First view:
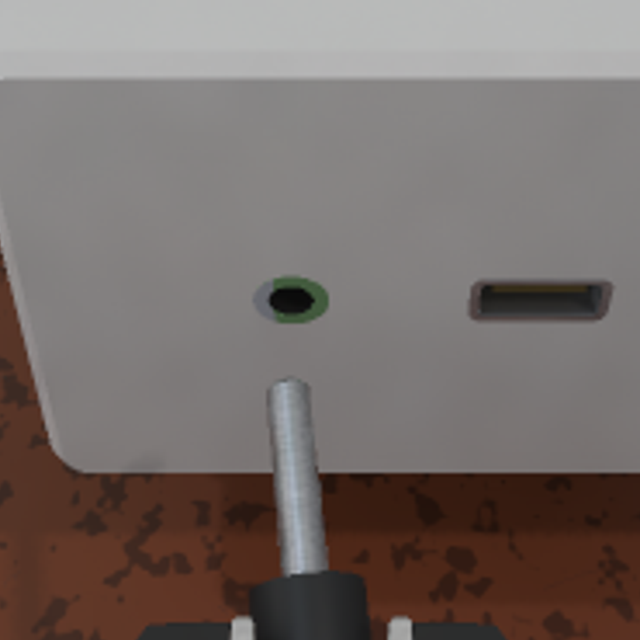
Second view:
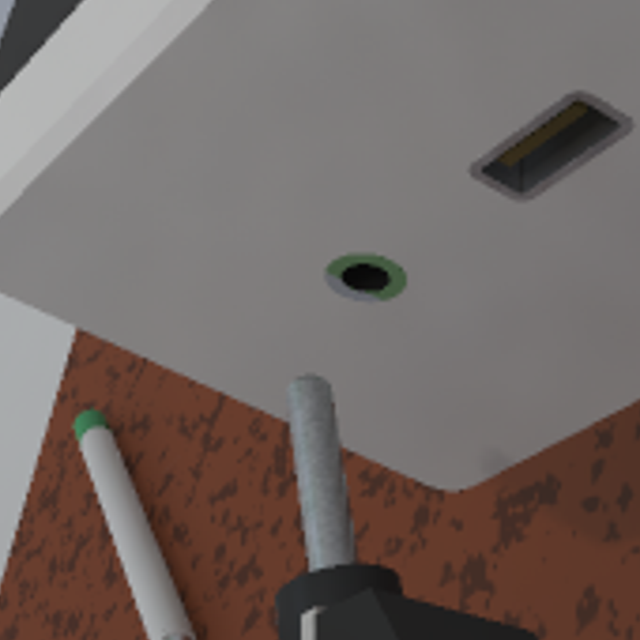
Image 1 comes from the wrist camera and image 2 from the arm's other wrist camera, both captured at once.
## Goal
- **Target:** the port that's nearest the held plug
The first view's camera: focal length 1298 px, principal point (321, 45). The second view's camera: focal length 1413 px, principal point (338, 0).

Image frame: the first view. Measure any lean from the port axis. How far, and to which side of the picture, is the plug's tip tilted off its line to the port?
6.6° to the left
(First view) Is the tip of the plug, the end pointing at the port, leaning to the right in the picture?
No
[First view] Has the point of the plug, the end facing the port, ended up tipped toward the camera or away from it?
Toward the camera
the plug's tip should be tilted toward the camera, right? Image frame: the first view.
no
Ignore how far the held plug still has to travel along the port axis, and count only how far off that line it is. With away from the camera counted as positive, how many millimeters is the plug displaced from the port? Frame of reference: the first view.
-5.0 mm
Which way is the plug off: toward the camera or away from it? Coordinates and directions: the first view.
Toward the camera, 5.0 mm.
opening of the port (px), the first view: (291, 300)
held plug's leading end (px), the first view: (286, 383)
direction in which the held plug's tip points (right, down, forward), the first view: [-0.11, -0.80, 0.59]
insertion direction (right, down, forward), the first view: [0.00, -0.66, 0.75]
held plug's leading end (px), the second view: (307, 383)
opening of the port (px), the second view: (365, 278)
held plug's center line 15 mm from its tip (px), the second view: (332, 553)
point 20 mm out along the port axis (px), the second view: (348, 475)
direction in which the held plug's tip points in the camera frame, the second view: [-0.15, -0.71, 0.68]
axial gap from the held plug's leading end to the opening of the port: 13.3 mm
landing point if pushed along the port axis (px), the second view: (322, 256)
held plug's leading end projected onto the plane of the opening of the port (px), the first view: (289, 269)
